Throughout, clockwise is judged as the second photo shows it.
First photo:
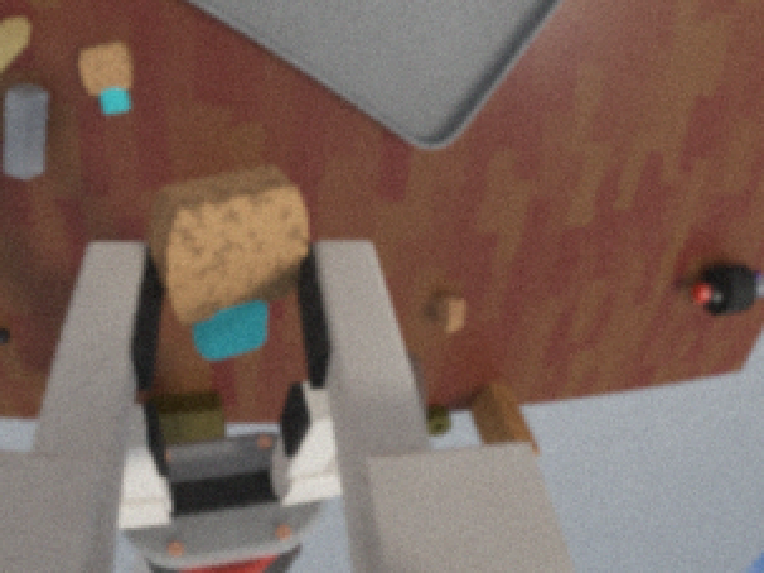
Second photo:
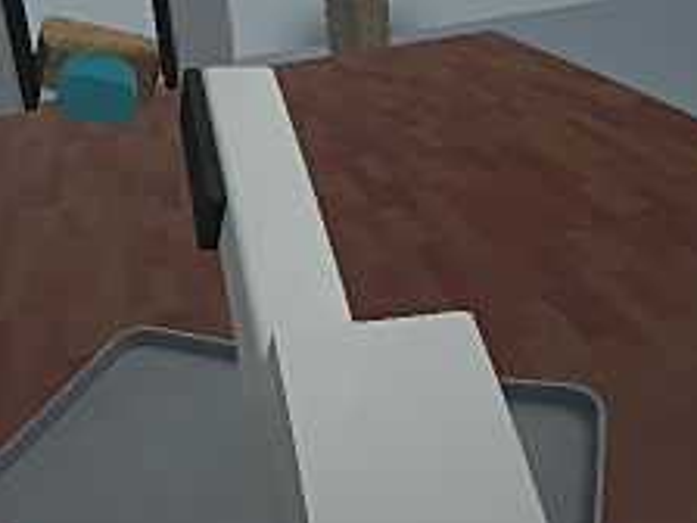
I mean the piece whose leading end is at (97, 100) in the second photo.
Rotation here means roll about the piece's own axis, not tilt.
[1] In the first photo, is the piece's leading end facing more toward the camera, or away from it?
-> Away
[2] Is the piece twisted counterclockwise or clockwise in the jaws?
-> Clockwise
